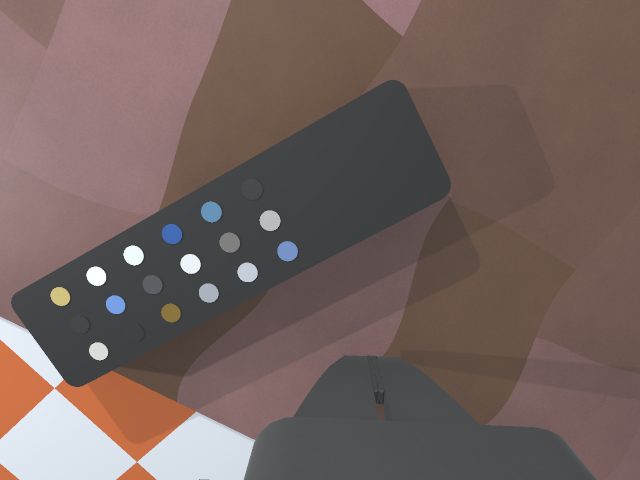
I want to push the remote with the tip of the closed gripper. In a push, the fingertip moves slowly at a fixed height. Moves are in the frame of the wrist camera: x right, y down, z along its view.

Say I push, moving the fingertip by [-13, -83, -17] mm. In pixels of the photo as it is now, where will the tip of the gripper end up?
[340, 133]

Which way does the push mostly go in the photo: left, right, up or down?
up

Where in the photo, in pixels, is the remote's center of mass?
[226, 242]

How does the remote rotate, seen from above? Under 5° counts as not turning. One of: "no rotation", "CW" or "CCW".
CCW

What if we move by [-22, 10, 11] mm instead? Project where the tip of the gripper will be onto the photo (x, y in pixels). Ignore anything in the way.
[315, 376]
